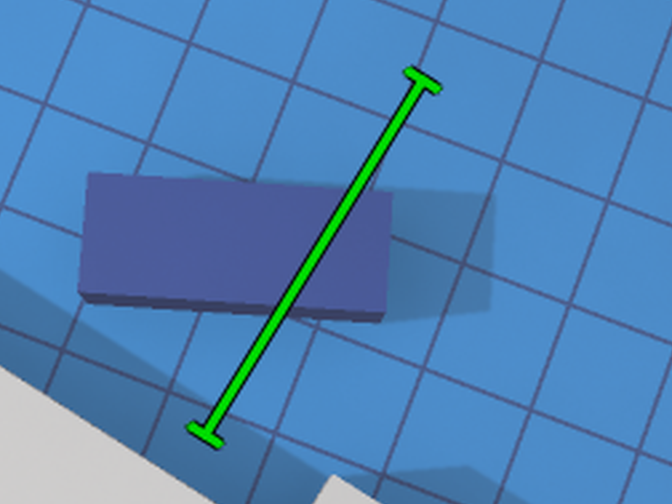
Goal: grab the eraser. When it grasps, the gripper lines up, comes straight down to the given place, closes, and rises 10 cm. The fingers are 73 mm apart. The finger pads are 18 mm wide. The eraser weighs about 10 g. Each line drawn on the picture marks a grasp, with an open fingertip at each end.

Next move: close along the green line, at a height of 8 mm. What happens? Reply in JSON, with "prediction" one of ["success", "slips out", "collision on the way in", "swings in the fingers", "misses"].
{"prediction": "success"}
